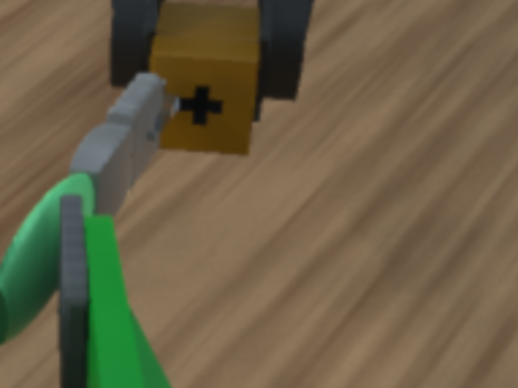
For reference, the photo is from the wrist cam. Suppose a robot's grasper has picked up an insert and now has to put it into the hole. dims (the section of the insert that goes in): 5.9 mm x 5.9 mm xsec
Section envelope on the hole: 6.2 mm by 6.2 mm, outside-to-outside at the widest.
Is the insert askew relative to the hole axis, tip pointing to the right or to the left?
right
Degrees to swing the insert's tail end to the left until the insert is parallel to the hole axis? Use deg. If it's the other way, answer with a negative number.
-12
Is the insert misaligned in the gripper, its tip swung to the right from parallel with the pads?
yes
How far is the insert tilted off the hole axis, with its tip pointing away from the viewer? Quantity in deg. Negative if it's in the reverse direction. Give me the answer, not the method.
-1
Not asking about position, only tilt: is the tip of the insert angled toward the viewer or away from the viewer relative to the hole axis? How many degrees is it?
toward, 1°
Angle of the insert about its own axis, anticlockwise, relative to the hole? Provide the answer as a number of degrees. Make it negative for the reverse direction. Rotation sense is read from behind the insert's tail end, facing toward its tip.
0
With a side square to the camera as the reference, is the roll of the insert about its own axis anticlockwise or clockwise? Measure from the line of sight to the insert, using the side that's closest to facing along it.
anticlockwise
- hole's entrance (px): (200, 105)
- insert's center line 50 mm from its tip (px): (30, 271)
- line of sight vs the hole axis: 23°
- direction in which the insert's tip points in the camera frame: [0.36, -0.47, 0.81]
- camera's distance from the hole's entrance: 17.9 cm
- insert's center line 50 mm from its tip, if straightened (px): (125, 280)
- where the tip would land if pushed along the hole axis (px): (160, 91)
